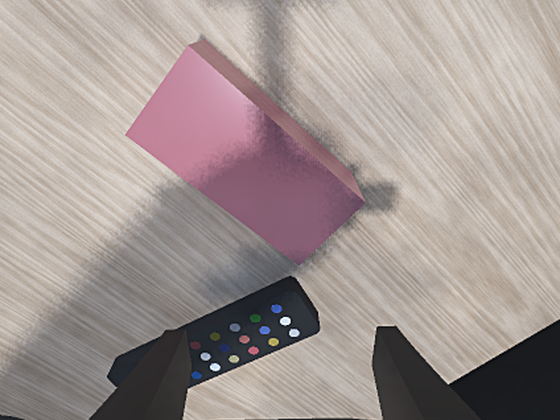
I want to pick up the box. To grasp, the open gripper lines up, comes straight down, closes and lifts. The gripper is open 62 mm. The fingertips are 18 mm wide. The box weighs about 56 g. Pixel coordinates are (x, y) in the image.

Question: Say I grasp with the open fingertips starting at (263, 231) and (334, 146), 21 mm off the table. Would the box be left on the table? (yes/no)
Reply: no
